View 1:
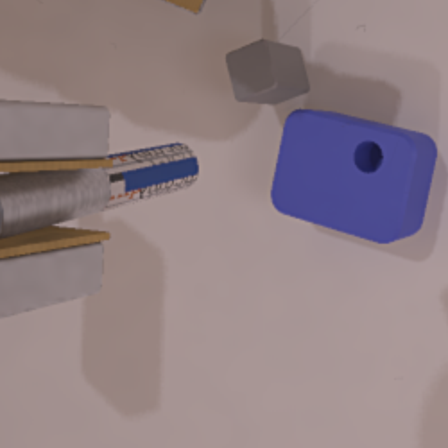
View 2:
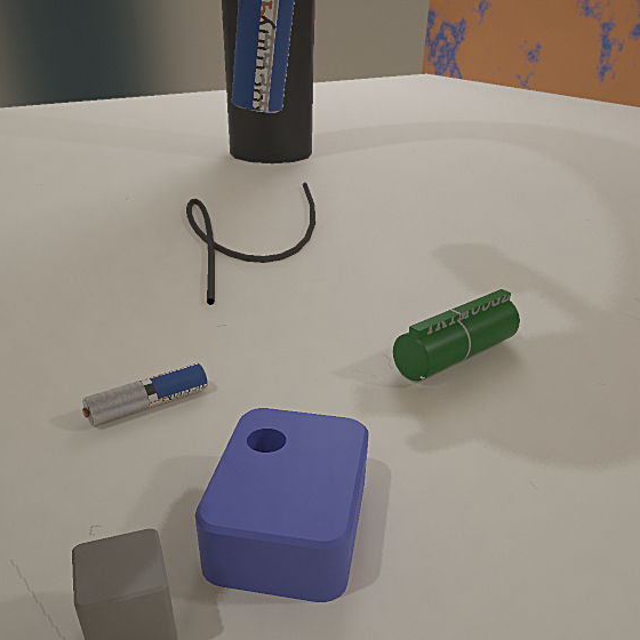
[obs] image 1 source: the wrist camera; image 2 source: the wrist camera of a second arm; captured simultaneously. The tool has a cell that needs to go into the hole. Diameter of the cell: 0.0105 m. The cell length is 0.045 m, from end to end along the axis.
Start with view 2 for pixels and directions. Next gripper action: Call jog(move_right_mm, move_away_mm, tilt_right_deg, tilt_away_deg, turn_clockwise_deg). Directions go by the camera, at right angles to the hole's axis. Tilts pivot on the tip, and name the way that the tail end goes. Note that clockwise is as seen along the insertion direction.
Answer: jog(0.0, 1.2, -7, 0, 0)
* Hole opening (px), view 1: (368, 157)
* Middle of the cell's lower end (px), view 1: (180, 165)
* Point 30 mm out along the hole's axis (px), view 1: (322, 159)
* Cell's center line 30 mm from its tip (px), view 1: (57, 193)
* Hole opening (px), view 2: (266, 440)
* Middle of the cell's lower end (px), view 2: (256, 107)
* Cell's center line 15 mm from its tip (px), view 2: (264, 22)
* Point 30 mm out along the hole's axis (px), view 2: (263, 348)
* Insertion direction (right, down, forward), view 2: [-0.02, 0.82, 0.57]
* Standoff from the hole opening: 8.7 cm
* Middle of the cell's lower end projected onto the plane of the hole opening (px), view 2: (266, 442)
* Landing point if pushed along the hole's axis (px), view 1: (365, 157)
